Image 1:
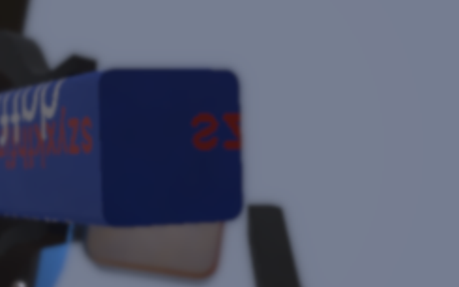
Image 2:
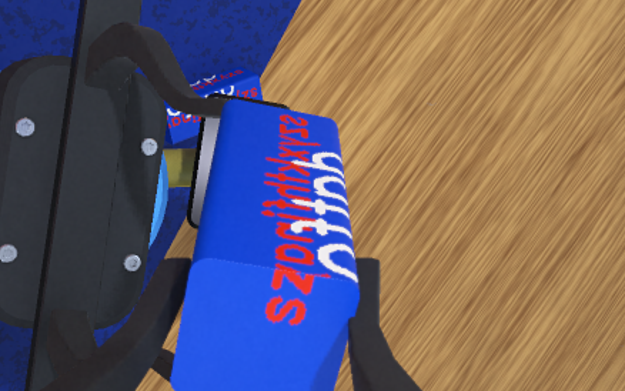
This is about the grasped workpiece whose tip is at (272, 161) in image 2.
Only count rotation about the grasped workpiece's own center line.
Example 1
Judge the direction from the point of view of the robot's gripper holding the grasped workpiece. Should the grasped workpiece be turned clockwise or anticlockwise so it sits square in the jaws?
anticlockwise

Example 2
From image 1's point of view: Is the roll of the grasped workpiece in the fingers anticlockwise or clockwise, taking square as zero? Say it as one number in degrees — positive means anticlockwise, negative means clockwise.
14
